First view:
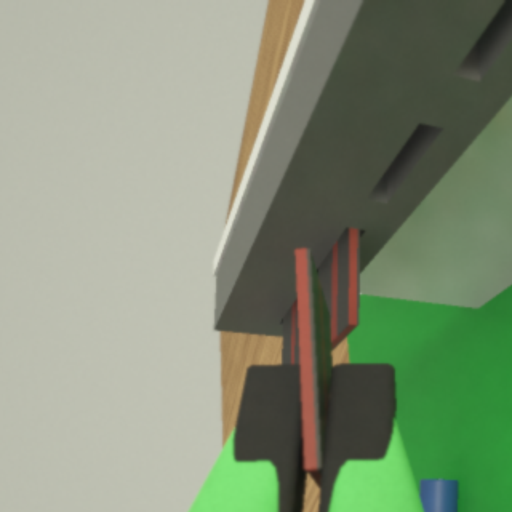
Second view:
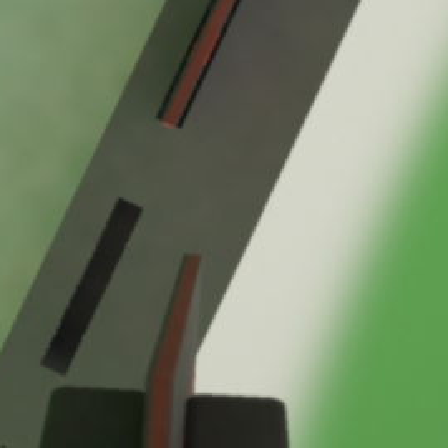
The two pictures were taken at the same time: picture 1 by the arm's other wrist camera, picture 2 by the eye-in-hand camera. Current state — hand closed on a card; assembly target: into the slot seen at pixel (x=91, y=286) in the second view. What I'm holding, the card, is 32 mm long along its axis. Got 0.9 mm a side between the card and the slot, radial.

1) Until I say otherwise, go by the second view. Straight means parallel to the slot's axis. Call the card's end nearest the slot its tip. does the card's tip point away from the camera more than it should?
no
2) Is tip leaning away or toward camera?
toward
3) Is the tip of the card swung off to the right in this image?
Yes.
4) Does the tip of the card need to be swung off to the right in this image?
No.
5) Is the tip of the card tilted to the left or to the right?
The tip is tilted to the right.
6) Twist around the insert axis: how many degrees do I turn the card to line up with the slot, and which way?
22°, clockwise
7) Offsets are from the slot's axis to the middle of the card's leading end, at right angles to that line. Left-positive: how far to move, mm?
13.9 mm
